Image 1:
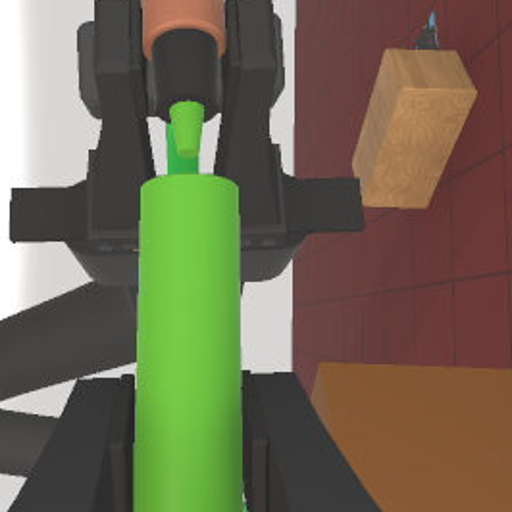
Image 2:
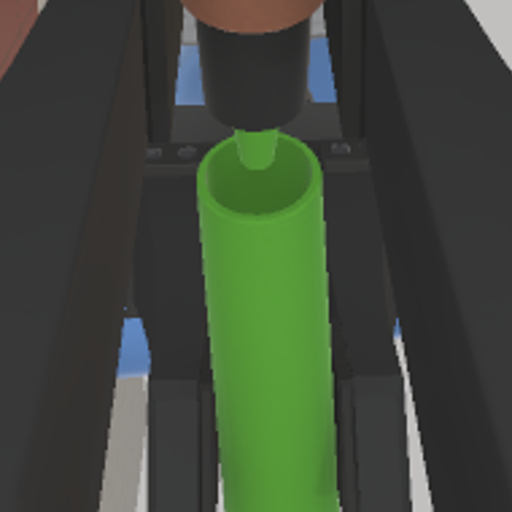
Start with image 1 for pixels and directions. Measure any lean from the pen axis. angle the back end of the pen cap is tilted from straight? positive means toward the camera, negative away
-5°

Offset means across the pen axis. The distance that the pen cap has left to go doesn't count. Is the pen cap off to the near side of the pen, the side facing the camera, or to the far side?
near

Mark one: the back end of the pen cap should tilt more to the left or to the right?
right
